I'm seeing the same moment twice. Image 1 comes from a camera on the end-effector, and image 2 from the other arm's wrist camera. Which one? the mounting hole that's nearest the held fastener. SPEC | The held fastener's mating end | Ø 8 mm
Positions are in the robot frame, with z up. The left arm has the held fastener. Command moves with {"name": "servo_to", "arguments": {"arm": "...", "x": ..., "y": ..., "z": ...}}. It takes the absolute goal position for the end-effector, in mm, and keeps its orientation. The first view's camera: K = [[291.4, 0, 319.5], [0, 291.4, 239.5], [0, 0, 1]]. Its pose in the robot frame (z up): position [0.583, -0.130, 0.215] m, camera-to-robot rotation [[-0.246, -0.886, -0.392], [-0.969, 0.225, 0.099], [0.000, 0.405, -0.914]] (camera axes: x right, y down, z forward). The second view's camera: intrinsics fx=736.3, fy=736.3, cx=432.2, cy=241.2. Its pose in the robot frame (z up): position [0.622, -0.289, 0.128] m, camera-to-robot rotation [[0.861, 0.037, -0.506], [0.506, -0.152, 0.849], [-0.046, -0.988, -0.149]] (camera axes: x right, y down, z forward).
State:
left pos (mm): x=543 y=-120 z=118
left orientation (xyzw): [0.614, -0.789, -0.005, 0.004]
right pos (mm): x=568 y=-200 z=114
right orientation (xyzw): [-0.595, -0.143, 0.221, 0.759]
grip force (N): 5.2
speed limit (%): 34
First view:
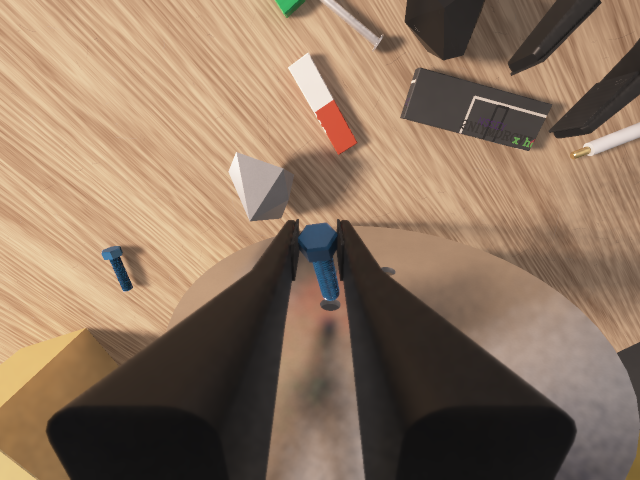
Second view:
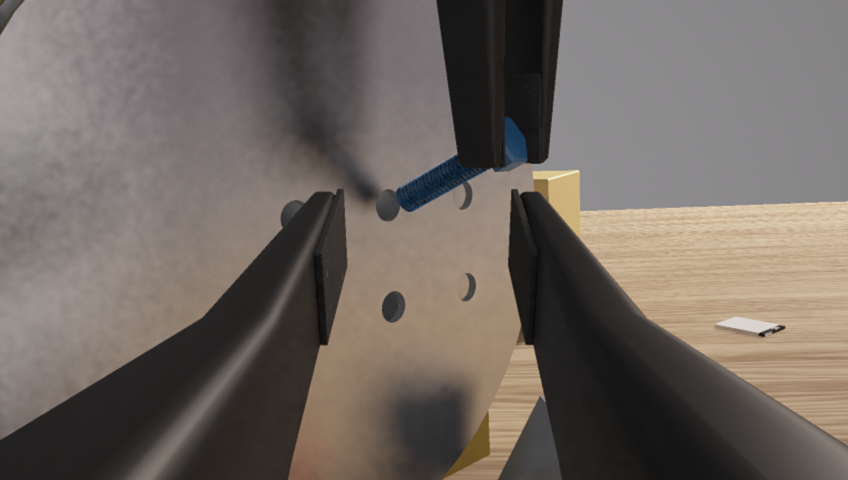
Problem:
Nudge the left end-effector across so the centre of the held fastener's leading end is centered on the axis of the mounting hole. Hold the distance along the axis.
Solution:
{"name": "servo_to", "arguments": {"arm": "left", "x": 543, "y": -120, "z": 116}}
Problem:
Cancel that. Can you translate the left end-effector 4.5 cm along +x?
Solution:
{"name": "servo_to", "arguments": {"arm": "left", "x": 588, "y": -120, "z": 118}}
